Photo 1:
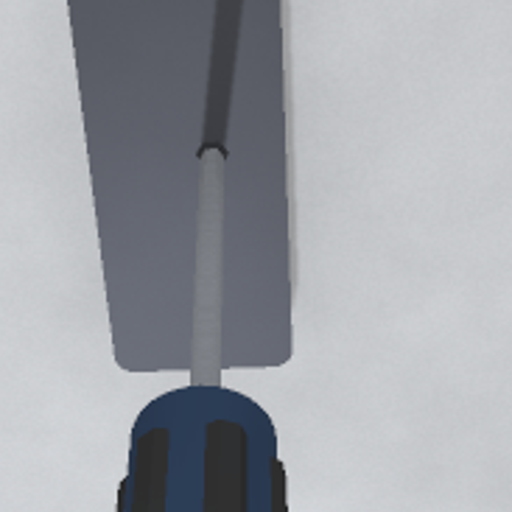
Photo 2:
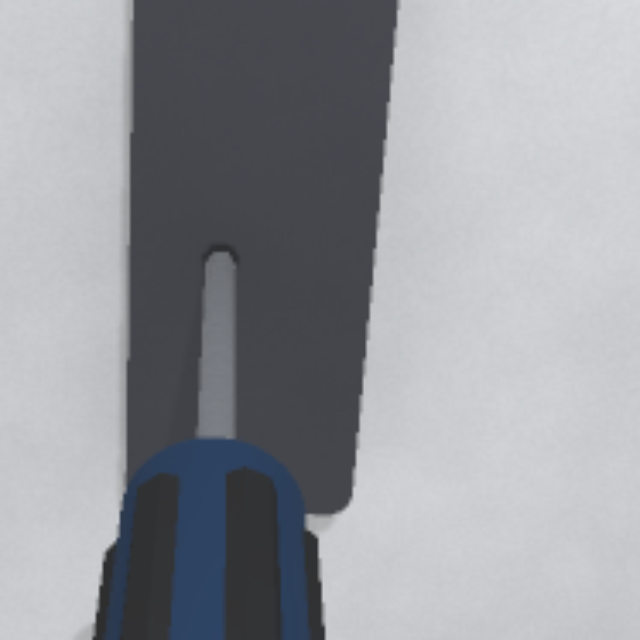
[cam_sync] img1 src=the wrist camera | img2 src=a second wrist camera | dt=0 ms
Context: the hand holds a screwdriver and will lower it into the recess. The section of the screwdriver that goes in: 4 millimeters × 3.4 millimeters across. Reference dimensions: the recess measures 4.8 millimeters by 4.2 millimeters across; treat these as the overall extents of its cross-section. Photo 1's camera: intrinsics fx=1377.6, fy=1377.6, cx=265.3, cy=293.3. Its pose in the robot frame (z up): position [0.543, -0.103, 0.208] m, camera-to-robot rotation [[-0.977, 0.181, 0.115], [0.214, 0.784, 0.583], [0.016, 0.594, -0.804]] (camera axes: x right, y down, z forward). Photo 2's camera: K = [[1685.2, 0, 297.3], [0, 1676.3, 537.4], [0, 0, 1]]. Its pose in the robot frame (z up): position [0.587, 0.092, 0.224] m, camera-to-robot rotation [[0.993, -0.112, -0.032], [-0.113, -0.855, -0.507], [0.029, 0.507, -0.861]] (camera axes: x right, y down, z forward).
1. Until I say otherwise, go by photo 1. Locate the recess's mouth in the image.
(212, 154)

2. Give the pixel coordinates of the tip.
(212, 157)

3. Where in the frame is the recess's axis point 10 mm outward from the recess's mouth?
(211, 186)

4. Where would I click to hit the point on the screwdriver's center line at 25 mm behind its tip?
(209, 242)

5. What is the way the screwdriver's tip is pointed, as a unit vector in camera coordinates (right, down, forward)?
[-0.02, -0.59, 0.80]

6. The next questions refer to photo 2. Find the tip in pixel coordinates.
(220, 263)

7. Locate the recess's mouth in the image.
(220, 261)

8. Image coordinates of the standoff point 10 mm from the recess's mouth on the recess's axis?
(219, 289)

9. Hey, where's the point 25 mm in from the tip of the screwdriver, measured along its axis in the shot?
(218, 339)

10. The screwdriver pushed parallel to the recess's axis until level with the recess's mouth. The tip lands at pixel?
(220, 261)

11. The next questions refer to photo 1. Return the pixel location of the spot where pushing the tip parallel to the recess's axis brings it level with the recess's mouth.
(212, 154)

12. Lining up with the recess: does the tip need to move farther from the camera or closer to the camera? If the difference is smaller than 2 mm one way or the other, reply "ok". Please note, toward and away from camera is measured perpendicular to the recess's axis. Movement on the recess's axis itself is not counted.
ok

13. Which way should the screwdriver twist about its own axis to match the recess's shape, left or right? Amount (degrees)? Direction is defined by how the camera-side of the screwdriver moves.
Can't tell exactly from this view: probably between 9° left and 20° right. I'd look again from closer, or from another side.

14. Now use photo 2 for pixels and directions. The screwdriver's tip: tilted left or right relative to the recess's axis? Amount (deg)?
0°
